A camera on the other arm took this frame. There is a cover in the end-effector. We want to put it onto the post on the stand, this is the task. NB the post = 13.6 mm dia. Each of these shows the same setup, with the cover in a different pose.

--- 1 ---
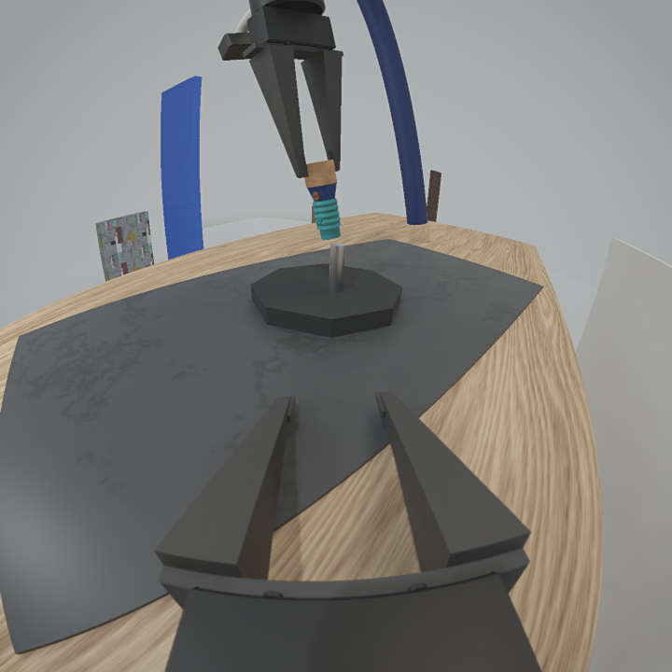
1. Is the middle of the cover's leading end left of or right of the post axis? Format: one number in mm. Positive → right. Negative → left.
-6.7
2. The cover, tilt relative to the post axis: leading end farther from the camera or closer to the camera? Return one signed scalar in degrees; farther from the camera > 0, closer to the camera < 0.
1.3
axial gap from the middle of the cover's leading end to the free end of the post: 4.5 mm

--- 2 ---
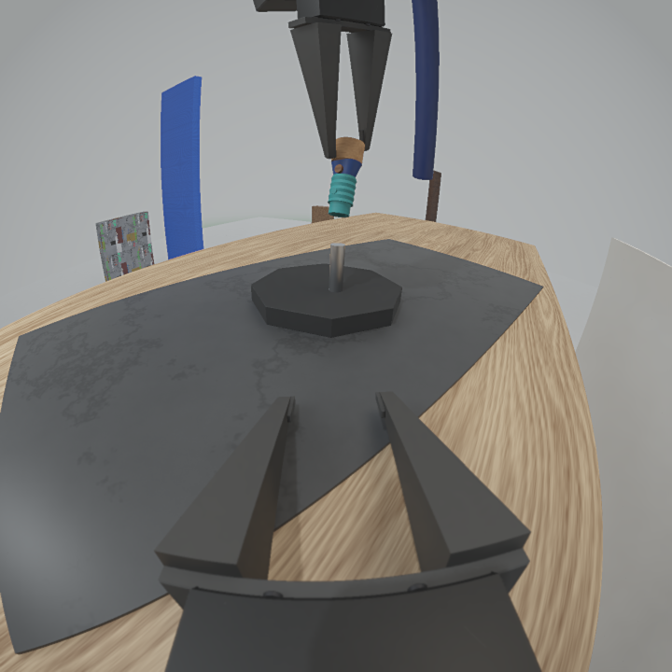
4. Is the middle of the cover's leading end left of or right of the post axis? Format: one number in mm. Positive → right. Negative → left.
-0.6
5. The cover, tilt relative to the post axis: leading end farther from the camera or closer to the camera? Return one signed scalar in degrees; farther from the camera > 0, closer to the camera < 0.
-20.0
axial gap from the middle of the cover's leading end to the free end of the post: 27.8 mm

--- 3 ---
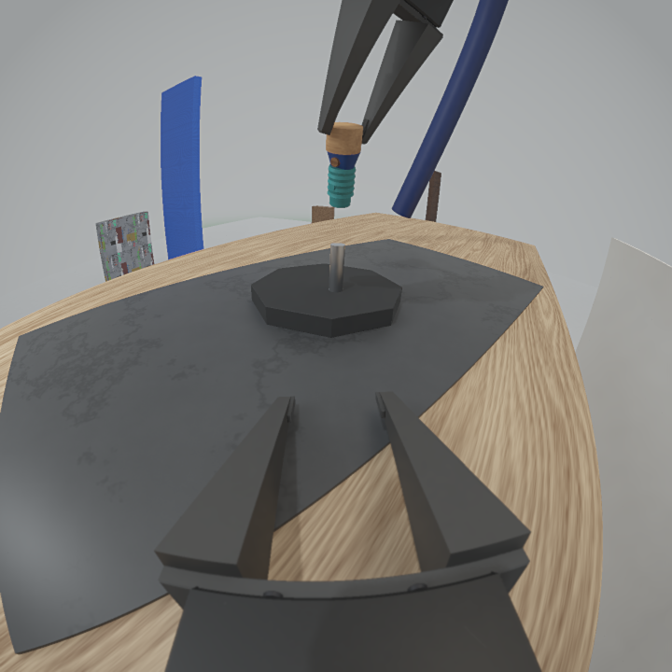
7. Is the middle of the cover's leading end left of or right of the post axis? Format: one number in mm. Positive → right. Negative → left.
-0.1
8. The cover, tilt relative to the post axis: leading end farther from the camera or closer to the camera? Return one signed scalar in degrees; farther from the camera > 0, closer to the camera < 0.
20.8
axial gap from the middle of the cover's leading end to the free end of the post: 38.0 mm

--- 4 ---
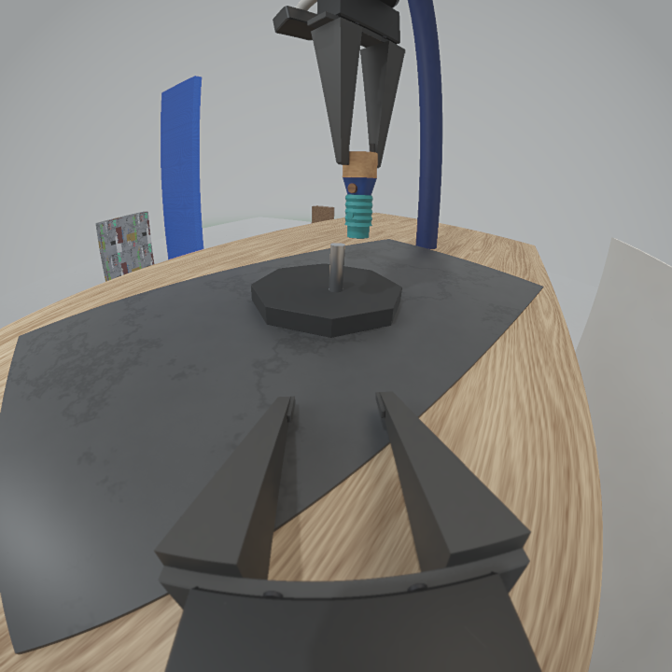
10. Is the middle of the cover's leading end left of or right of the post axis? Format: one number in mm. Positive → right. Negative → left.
17.4
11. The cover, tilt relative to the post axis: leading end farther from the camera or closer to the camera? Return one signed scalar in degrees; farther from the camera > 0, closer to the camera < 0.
-2.3
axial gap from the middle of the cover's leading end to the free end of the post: 11.7 mm

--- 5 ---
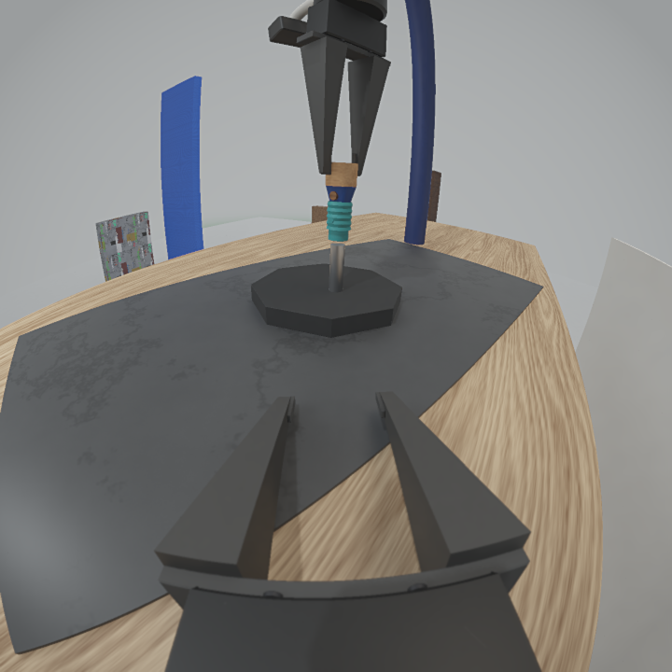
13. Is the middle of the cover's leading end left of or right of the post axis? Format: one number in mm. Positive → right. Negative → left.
0.0
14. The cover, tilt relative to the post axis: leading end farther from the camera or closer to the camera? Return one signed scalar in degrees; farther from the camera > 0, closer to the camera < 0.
0.0
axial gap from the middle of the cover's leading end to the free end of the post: 3.1 mm

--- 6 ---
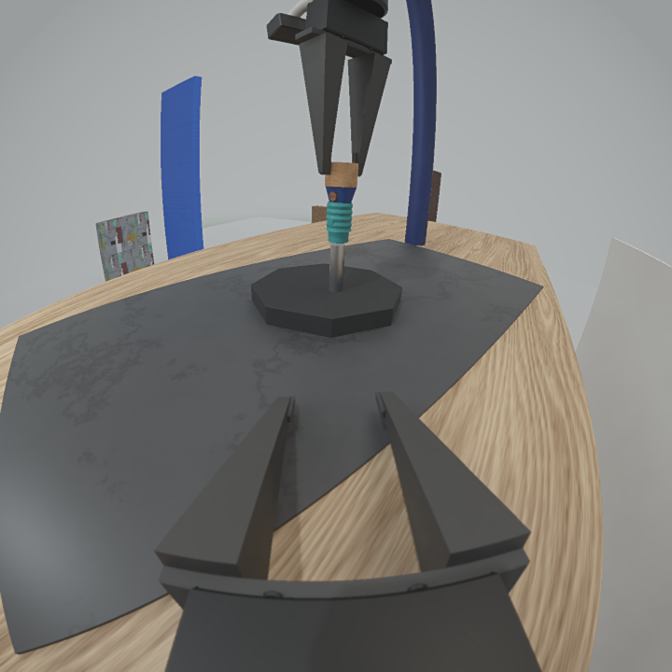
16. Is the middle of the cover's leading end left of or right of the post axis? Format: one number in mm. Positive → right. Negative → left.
0.0
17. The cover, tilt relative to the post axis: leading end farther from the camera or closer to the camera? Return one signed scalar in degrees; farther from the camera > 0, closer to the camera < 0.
0.0
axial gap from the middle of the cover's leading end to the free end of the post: 2.9 mm

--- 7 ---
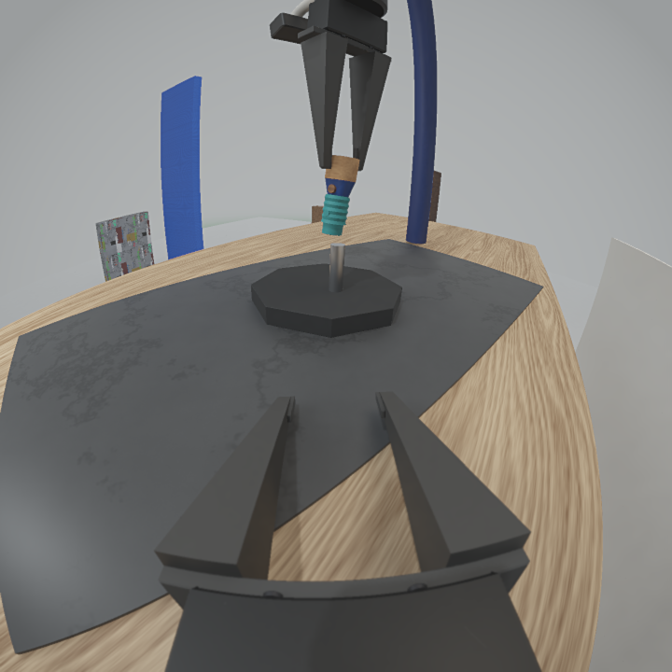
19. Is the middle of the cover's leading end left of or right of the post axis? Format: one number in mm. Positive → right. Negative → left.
-6.1
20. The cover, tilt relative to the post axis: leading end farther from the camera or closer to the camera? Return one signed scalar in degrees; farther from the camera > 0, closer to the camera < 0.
-2.5
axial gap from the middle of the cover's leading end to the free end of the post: 8.7 mm

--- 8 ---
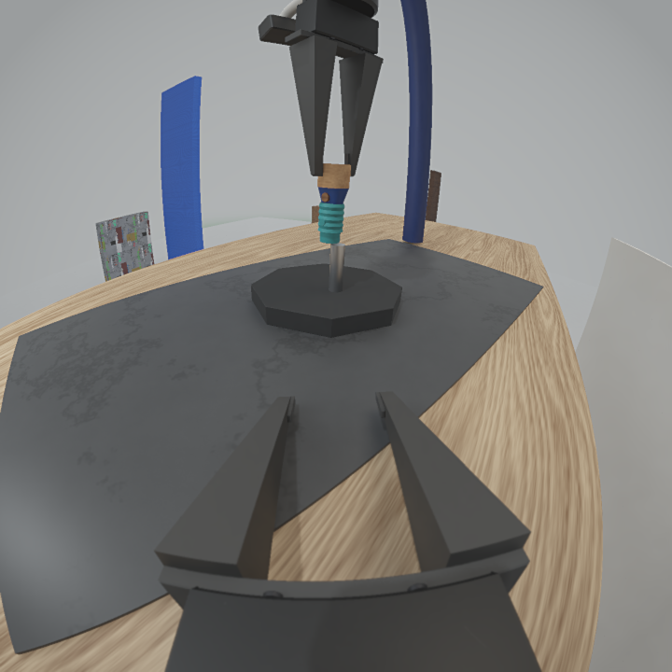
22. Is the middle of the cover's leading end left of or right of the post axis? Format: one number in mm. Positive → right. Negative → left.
-7.8
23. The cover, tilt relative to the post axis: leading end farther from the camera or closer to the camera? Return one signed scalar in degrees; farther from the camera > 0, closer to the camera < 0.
1.5
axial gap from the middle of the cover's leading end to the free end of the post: 1.7 mm
